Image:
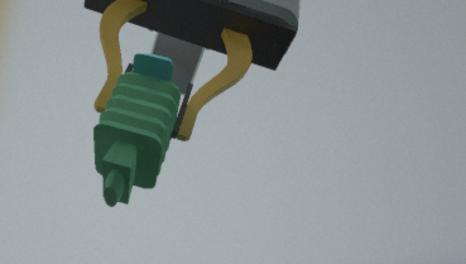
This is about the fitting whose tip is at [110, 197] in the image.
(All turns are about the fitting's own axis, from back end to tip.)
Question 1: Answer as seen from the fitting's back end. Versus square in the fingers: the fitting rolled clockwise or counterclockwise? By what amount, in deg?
Clockwise, 6°

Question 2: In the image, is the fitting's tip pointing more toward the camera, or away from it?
Toward
